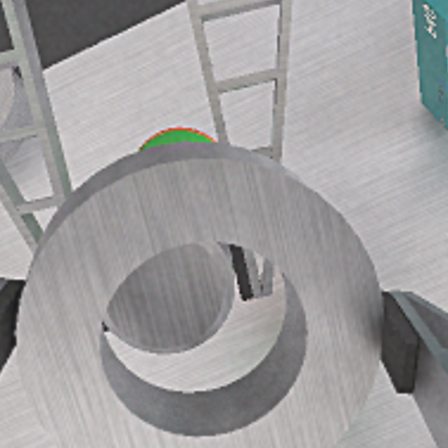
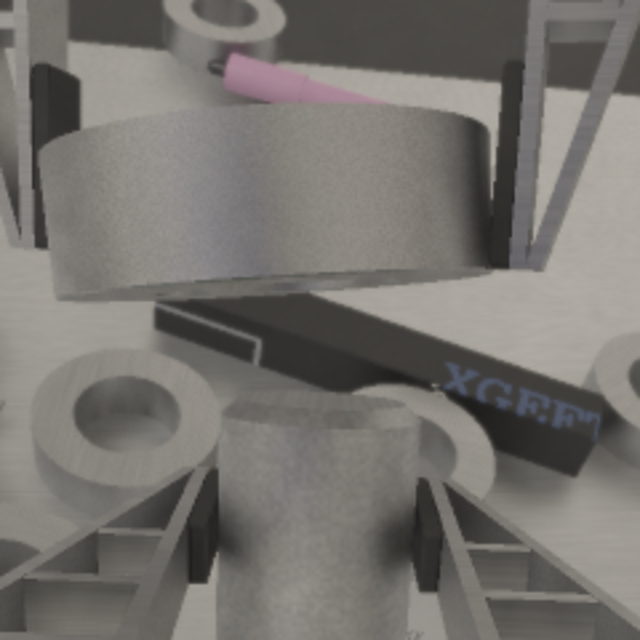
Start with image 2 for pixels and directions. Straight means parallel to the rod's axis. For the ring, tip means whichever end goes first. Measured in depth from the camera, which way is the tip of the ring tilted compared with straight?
Toward the camera

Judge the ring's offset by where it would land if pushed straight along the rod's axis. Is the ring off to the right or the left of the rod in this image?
The left

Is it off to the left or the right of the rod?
left

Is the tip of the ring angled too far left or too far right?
Too far right

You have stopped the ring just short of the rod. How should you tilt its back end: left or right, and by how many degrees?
Right, 6.3°
